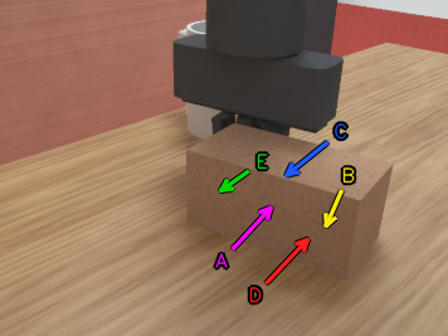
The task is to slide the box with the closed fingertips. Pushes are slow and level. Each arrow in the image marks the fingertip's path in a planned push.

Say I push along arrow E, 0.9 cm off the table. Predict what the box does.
It slides, and turns counterclockwise by about 25° (seen from above).

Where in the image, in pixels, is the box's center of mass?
[284, 193]

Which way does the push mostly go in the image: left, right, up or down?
left

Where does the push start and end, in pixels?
From [247, 171] to [221, 190]
